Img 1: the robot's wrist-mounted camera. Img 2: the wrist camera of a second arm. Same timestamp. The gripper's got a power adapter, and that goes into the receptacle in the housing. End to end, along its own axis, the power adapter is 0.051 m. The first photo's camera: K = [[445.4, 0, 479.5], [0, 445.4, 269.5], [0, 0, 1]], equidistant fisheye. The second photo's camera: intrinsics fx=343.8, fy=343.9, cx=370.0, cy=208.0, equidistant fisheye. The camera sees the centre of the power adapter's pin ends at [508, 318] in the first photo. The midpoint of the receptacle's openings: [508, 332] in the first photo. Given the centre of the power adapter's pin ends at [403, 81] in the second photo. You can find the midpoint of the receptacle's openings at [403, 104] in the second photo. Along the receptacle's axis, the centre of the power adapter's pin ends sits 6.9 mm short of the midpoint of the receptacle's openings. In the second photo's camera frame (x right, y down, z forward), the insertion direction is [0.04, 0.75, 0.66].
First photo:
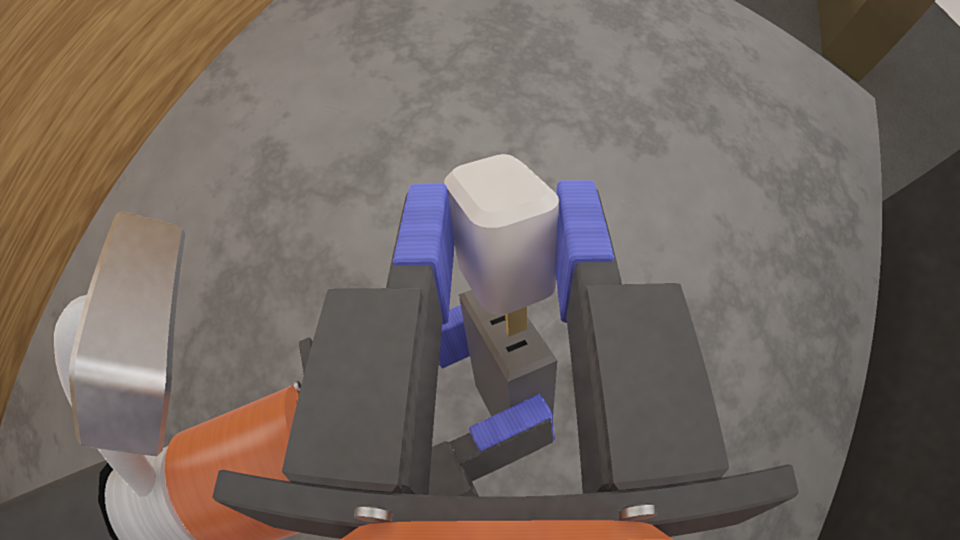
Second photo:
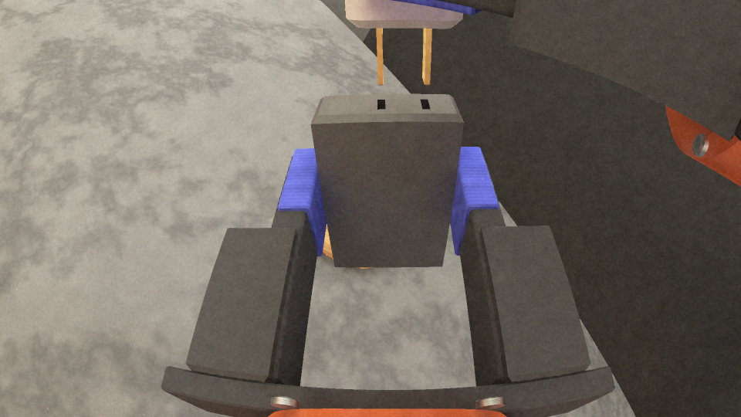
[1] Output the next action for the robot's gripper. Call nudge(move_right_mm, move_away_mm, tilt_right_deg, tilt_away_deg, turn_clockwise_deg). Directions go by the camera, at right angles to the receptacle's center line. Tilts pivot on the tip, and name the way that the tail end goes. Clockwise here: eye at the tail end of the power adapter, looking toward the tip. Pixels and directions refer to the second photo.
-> nudge(0.0, -0.3, 0, 0, 0)

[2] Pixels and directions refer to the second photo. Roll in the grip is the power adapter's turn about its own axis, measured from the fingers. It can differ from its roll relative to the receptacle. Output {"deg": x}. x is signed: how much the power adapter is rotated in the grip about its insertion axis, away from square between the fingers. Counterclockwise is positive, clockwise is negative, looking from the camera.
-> {"deg": 25}

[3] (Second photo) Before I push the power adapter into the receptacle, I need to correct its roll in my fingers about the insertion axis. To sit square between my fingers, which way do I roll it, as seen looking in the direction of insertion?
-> Clockwise
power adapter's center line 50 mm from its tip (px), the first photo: [498, 183]
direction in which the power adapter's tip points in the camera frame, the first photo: [0.09, 0.73, 0.68]
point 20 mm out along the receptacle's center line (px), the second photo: [403, 37]
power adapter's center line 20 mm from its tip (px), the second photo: [403, 12]
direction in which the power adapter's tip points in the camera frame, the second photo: [0.04, 0.75, 0.66]
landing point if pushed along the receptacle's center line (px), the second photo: [403, 103]
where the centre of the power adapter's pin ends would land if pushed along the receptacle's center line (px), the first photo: [509, 332]
